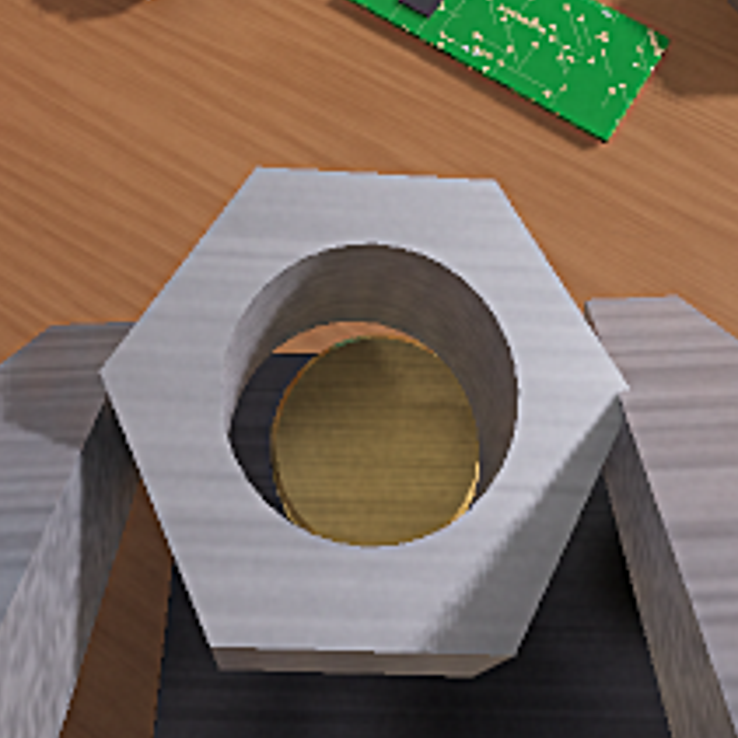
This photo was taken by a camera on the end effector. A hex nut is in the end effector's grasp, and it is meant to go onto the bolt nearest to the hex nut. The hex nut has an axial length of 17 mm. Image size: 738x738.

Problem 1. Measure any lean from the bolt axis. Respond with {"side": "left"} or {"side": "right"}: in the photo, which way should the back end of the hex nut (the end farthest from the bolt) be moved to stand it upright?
{"side": "left"}

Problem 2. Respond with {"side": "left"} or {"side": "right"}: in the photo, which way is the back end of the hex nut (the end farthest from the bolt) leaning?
{"side": "right"}

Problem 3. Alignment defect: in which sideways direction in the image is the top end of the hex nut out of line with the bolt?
Right

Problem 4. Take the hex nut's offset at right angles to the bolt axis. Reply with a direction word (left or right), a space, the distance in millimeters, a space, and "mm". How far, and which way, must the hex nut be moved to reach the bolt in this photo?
right 1.4 mm

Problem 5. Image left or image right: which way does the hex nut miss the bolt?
Image left

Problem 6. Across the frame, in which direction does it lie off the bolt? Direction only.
left

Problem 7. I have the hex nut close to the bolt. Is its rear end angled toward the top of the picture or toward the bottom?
Top

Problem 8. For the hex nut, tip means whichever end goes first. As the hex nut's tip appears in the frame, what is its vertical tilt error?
Tip tilted down

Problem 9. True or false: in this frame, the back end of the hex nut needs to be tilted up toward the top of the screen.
False

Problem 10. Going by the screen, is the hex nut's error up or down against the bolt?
The error is down on the screen.

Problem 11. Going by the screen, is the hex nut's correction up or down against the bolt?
The correction is up on the screen.

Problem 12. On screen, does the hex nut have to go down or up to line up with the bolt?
Up
